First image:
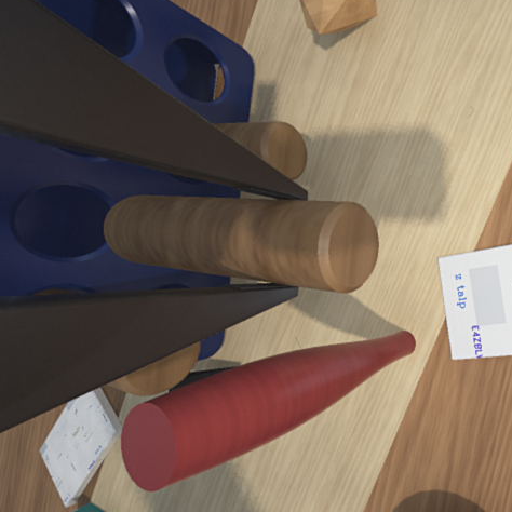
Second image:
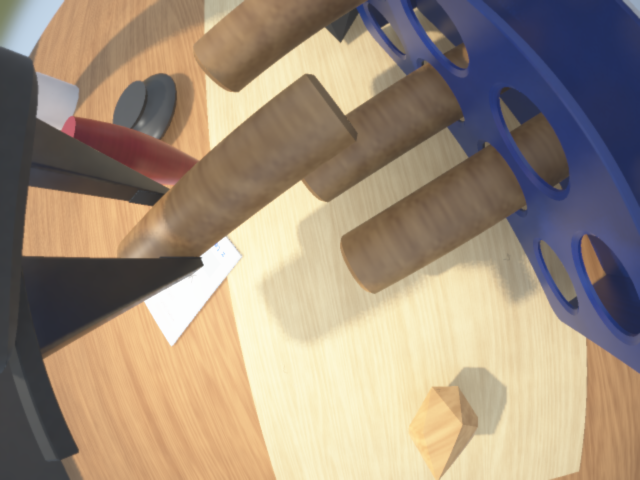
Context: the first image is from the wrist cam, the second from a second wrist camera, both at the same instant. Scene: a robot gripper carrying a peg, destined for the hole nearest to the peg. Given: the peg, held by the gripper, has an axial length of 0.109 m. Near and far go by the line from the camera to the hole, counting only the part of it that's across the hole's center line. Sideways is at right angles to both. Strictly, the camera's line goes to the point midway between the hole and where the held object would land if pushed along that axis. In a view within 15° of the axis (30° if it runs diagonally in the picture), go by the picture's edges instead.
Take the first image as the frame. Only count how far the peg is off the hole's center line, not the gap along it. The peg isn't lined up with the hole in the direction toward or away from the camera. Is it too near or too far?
Too far
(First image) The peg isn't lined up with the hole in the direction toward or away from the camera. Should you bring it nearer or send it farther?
Nearer
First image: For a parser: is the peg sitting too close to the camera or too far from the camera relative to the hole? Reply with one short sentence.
It is too far from the camera.
